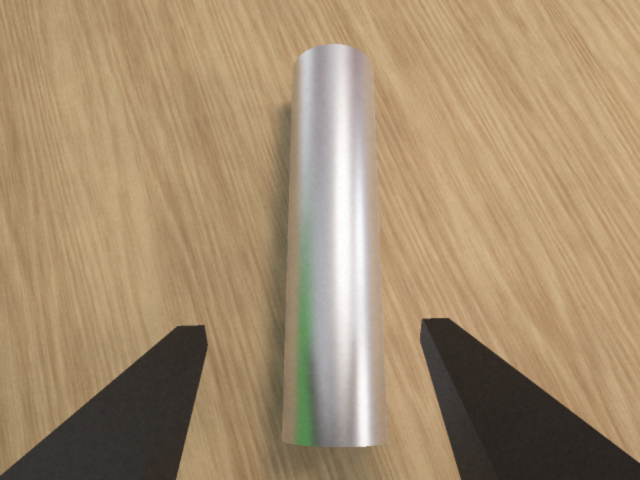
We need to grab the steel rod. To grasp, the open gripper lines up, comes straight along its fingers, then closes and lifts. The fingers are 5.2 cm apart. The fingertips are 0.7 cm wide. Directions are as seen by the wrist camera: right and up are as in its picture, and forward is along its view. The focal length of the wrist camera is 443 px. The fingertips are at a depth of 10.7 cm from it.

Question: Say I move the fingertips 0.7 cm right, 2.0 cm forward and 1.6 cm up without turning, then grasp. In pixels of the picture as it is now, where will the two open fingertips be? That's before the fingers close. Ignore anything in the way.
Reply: [249, 264] and [429, 259]

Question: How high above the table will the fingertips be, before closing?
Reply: 2.8 cm

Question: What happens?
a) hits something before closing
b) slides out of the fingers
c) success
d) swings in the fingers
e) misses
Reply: b

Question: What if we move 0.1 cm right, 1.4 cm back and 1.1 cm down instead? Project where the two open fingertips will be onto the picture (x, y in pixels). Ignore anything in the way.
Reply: [195, 400] and [441, 391]

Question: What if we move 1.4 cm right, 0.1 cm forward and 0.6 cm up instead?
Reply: [265, 308] and [477, 302]

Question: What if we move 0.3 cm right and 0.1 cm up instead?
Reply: [218, 332] and [433, 326]

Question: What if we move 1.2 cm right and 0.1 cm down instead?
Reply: [256, 340] and [470, 333]
